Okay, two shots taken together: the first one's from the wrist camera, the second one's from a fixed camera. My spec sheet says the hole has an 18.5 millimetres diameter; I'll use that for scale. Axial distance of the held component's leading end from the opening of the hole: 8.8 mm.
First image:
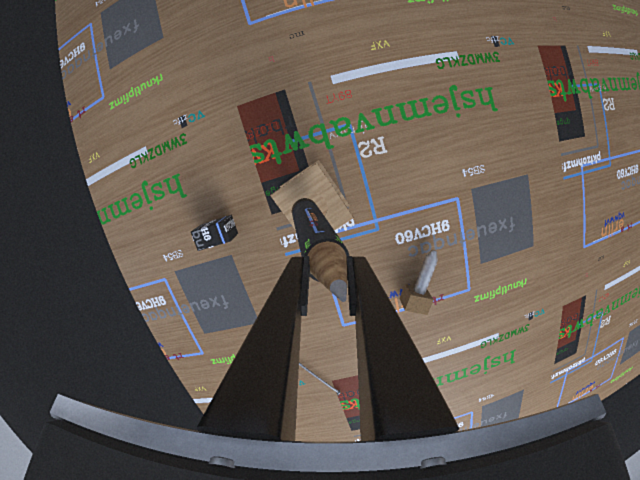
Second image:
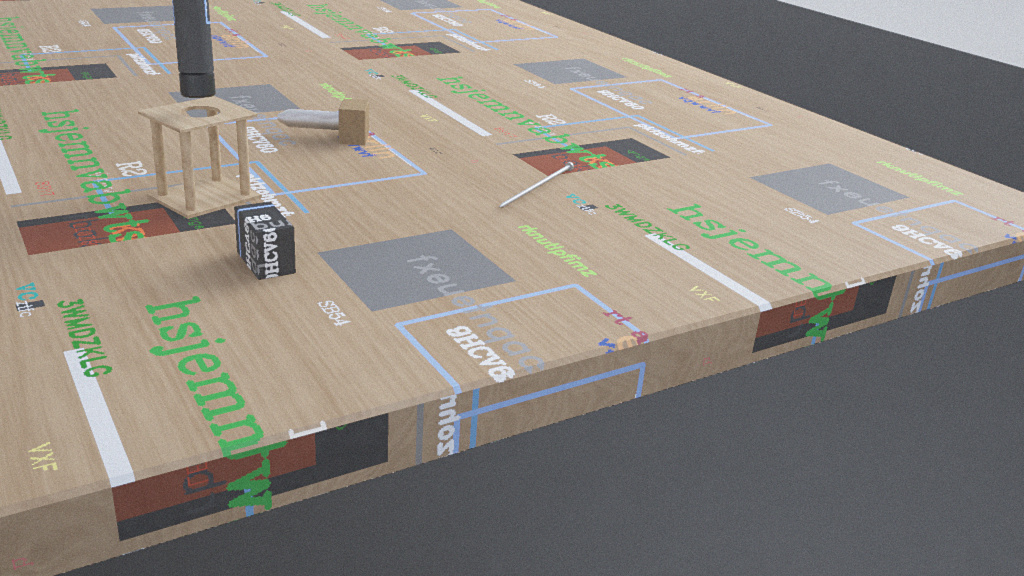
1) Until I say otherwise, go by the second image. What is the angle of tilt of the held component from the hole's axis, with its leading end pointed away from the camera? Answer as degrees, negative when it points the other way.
-9
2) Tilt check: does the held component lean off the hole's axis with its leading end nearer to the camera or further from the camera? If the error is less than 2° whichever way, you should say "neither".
nearer
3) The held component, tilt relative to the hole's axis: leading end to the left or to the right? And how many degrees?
0°
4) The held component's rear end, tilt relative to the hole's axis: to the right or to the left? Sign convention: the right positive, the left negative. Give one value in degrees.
0
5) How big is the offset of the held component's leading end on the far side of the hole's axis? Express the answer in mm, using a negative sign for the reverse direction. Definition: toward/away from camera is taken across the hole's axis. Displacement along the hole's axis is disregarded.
-4
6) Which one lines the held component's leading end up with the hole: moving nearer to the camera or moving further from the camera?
further
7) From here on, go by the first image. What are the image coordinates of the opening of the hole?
(312, 208)
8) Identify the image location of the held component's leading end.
(304, 210)
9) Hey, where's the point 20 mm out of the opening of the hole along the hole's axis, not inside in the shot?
(311, 215)
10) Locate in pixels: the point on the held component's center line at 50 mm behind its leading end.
(314, 232)
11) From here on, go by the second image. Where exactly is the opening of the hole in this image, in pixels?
(200, 111)
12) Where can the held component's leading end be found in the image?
(198, 96)
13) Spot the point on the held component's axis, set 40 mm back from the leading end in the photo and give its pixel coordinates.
(190, 6)
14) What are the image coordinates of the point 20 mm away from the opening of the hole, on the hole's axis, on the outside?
(196, 69)
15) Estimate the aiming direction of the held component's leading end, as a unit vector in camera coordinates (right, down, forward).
[-0.02, 0.95, 0.32]
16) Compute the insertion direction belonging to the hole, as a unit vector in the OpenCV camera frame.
[-0.07, 0.89, 0.46]
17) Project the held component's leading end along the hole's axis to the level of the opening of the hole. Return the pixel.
(199, 114)
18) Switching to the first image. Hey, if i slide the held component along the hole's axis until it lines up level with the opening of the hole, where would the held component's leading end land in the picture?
(305, 207)
